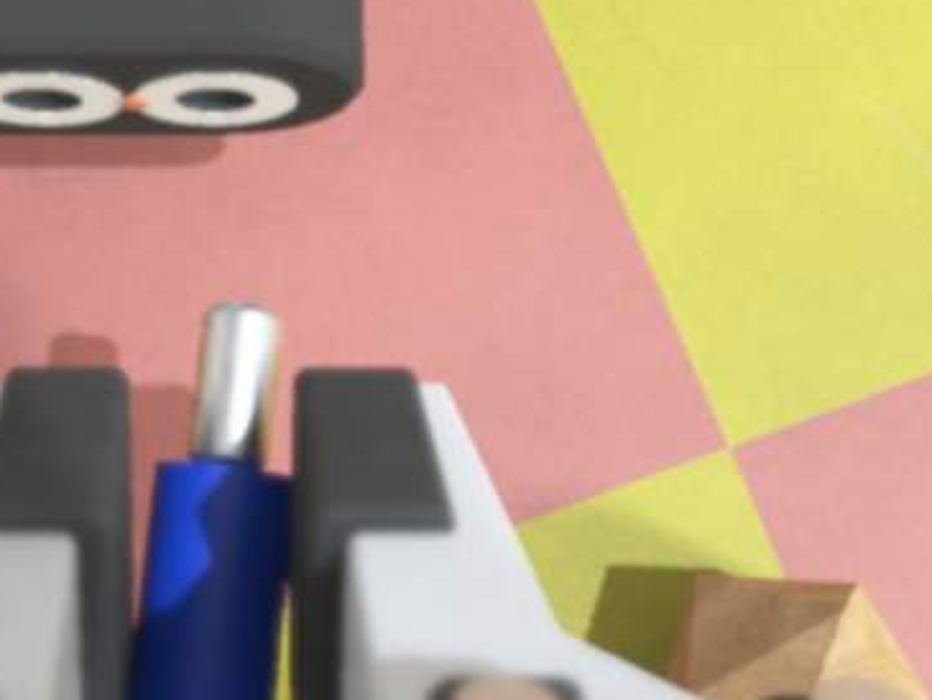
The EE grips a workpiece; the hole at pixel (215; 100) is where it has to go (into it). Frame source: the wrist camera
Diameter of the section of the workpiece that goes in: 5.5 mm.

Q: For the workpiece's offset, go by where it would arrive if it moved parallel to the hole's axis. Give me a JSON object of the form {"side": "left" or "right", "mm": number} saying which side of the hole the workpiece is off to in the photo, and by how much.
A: {"side": "right", "mm": 2.0}
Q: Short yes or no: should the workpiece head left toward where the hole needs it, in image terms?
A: Yes
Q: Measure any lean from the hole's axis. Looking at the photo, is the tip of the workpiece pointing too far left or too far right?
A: It's pointing too far right.
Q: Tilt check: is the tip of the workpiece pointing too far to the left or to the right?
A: right
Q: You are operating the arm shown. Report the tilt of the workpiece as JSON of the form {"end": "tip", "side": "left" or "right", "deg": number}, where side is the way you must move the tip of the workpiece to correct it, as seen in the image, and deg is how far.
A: {"end": "tip", "side": "left", "deg": 7}
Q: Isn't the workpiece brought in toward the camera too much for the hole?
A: Yes
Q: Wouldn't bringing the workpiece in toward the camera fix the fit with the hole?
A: No
